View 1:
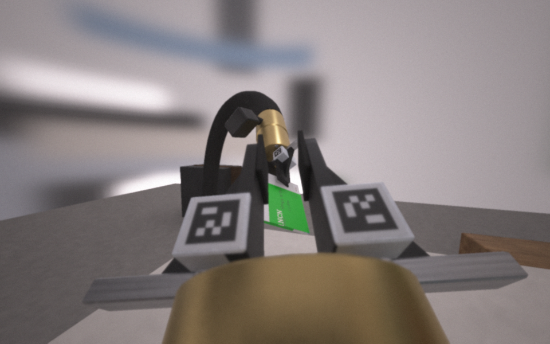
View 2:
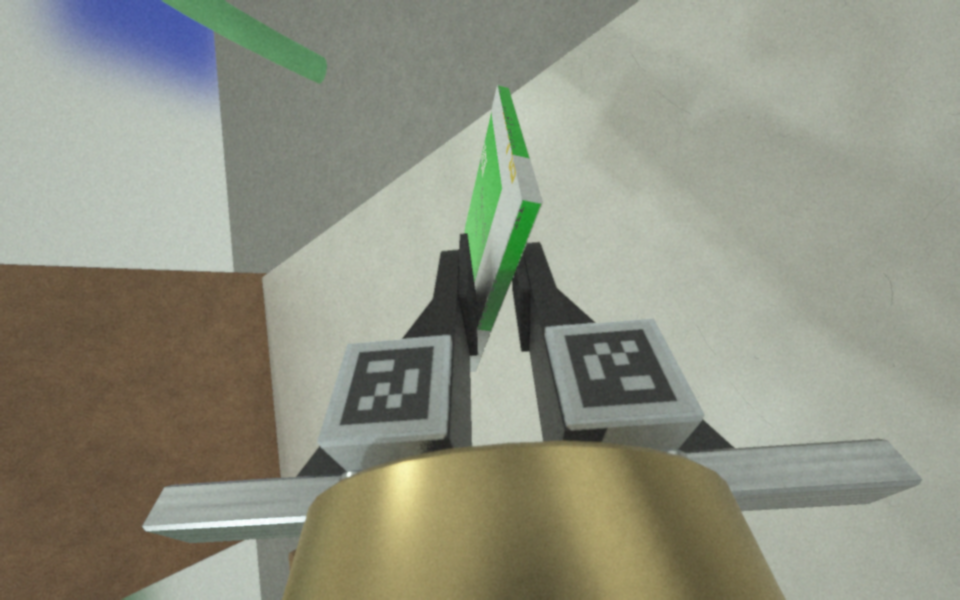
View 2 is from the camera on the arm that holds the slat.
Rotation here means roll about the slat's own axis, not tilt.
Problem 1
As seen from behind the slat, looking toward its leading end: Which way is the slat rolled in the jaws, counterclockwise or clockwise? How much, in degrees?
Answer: clockwise, 18°
